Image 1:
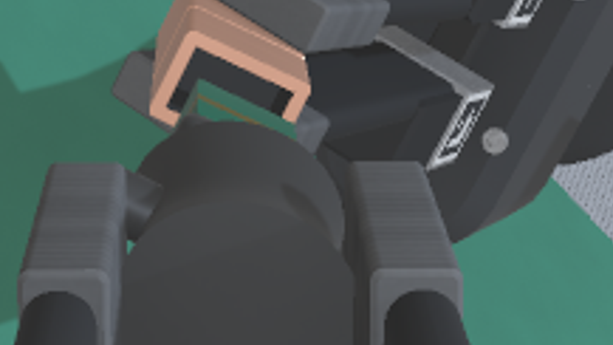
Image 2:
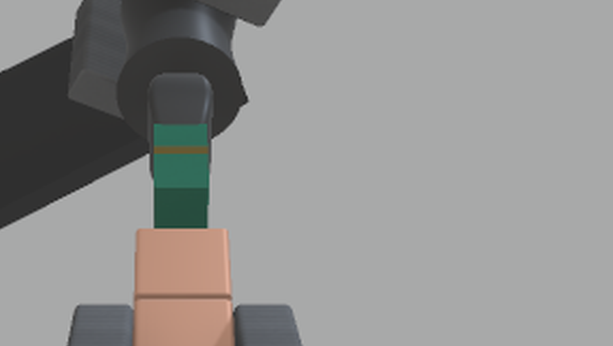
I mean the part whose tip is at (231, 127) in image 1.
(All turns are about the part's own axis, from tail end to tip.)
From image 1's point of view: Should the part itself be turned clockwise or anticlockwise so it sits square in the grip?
anticlockwise
